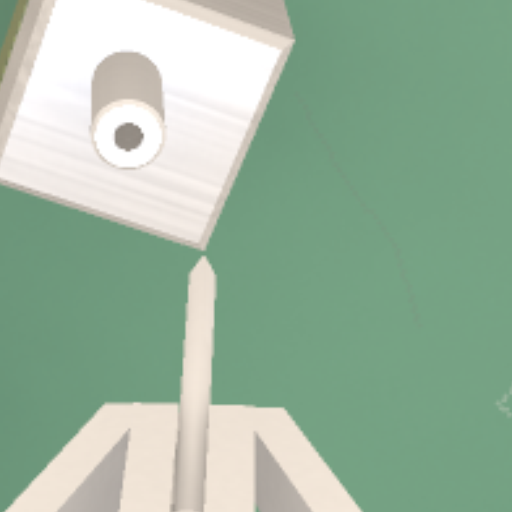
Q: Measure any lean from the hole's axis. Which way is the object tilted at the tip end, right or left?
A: Right

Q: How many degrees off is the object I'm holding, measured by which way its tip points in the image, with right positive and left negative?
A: 5°

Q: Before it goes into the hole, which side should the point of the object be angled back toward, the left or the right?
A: It should be angled back toward the left.

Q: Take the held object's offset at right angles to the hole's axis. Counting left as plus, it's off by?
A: -5.0 mm

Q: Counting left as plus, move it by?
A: 5.0 mm

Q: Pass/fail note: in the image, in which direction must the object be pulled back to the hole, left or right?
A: Left

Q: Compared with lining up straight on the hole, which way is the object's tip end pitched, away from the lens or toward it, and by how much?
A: Toward the lens, 3°

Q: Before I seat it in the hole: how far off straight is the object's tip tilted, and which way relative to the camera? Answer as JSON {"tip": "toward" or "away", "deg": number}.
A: {"tip": "toward", "deg": 3}

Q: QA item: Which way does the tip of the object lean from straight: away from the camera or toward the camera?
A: The tip leans 3° toward the camera.
